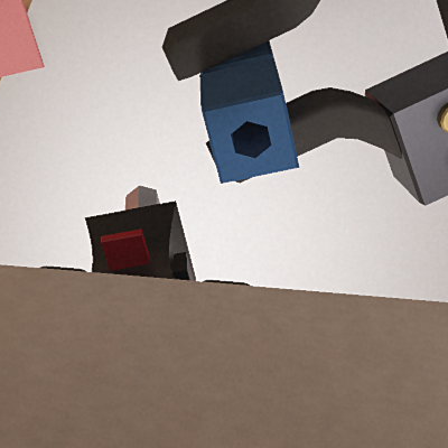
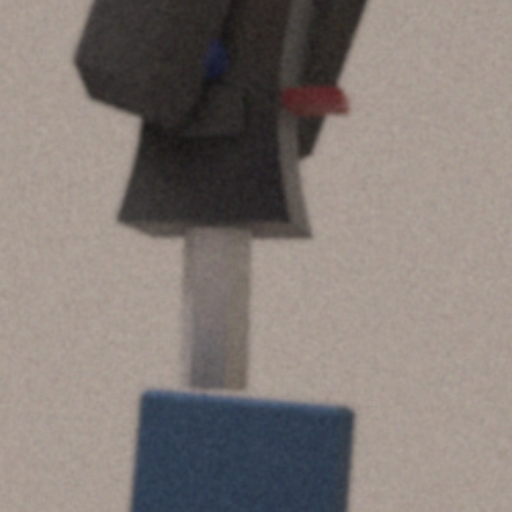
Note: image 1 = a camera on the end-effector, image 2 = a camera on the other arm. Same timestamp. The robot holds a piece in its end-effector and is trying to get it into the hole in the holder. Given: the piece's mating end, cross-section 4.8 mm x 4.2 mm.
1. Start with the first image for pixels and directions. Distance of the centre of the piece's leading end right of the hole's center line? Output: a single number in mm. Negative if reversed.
-14
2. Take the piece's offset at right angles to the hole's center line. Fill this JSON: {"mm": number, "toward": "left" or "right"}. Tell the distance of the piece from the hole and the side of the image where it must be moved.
{"mm": 14, "toward": "right"}
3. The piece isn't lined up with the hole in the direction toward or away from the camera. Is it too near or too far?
Too far
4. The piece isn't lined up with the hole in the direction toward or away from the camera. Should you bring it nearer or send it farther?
Nearer
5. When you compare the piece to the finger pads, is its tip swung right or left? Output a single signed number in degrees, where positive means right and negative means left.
-2
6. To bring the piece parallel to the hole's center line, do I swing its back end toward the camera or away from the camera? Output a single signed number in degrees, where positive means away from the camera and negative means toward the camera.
-3
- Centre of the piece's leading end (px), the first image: [143, 199]
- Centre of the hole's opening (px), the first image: [251, 139]
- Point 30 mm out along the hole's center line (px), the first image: [273, 278]
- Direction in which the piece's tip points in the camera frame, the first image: [0.04, -0.47, 0.88]
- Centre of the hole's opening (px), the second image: [253, 397]
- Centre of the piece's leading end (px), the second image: [213, 390]
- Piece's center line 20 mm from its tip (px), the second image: [222, 104]
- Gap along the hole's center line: 0 mm
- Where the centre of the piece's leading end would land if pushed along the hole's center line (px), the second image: [212, 393]
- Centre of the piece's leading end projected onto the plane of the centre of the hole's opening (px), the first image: [143, 198]
